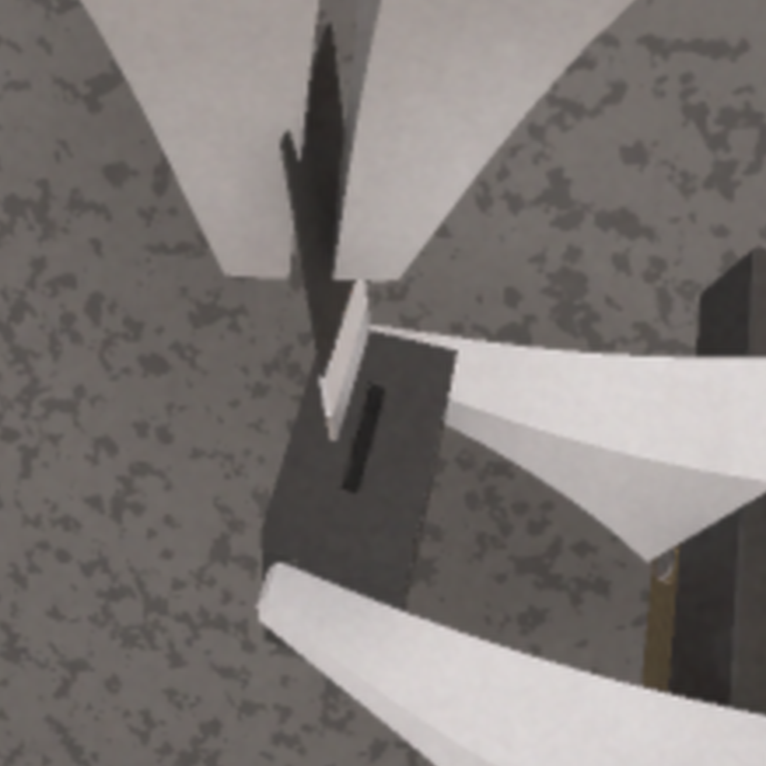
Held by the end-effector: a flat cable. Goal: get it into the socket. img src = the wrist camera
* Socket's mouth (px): (364, 435)
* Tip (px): (350, 382)
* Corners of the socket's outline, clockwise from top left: (370, 381), (386, 385), (358, 492), (341, 488)
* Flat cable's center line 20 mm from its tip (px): (330, 244)
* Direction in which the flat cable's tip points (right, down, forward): [0.13, 0.68, 0.72]
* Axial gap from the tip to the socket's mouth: 2.4 cm
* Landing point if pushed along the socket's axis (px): (341, 504)
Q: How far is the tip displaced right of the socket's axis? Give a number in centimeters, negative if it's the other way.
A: -0.2
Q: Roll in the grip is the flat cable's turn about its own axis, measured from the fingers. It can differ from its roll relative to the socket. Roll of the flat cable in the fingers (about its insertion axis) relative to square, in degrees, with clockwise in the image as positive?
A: 16°
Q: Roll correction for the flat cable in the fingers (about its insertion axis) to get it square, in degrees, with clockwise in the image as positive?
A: -16°
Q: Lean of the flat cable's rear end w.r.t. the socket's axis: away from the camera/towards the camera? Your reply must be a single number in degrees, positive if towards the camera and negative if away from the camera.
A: -1
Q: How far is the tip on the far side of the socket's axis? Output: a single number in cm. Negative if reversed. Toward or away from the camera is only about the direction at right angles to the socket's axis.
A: -0.9
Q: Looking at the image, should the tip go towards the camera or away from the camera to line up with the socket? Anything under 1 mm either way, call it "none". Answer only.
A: Away
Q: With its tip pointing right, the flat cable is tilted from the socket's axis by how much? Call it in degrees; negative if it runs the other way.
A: 7
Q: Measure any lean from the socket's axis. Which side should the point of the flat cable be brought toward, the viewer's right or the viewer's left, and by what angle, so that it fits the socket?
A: The viewer's left, 7°
